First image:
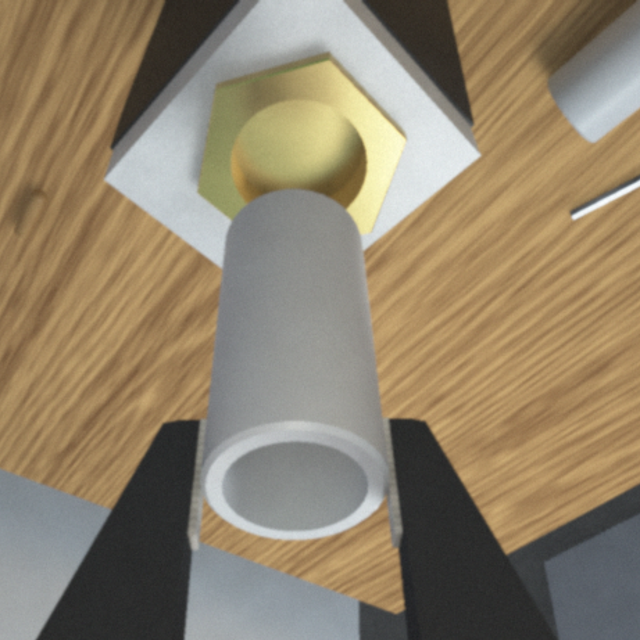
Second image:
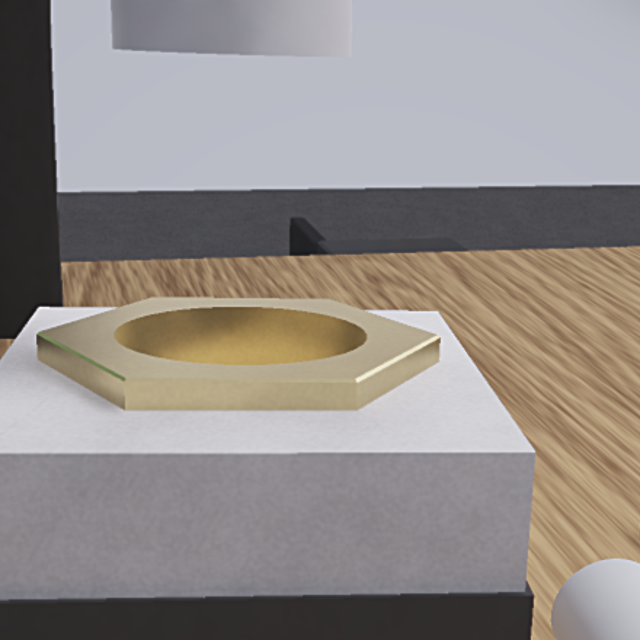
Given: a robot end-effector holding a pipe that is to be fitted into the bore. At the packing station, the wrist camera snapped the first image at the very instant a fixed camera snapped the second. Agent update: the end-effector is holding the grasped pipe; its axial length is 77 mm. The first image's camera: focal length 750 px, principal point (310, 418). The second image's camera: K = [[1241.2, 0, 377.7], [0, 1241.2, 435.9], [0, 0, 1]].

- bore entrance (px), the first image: (299, 167)
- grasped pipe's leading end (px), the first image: (293, 251)
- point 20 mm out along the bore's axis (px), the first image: (300, 203)
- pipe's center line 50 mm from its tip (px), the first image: (294, 387)
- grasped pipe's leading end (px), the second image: (232, 52)
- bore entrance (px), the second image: (241, 333)
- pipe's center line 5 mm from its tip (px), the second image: (232, 17)
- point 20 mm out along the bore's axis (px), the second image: (241, 208)
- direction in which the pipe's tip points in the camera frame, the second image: [-0.03, 0.95, 0.31]
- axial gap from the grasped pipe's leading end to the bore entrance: 0.0432 m
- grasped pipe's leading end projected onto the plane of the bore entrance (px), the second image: (233, 334)
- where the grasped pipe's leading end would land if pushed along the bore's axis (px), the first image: (293, 167)
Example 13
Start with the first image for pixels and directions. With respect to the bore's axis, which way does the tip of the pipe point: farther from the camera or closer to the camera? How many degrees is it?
0°
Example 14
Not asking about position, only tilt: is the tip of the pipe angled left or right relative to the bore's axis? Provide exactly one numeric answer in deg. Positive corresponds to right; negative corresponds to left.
0
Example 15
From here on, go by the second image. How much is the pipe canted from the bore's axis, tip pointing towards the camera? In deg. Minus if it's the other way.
0
